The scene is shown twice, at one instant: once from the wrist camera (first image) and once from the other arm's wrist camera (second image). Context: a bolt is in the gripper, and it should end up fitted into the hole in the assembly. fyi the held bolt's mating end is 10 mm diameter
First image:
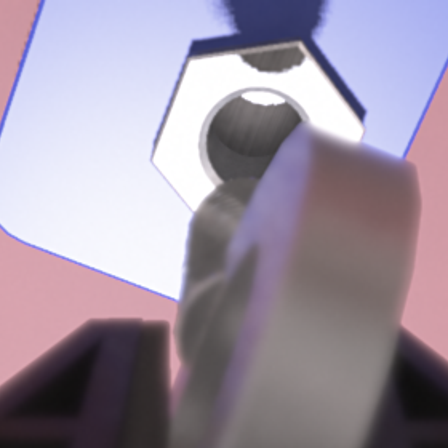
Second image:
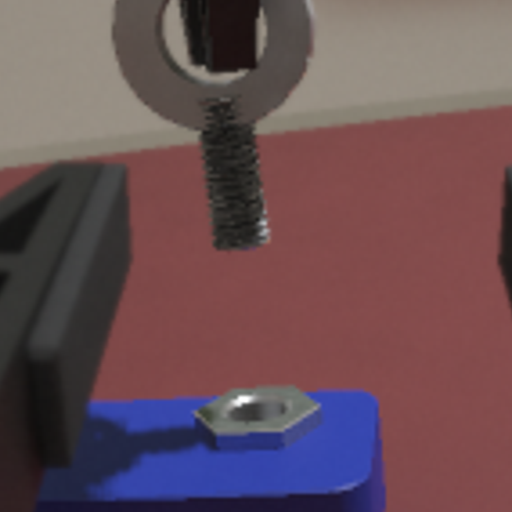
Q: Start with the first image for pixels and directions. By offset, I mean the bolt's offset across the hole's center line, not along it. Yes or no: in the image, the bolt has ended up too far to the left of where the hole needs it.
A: Yes
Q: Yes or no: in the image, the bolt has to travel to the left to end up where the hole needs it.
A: No
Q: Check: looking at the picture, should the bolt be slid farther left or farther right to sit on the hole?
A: Farther right
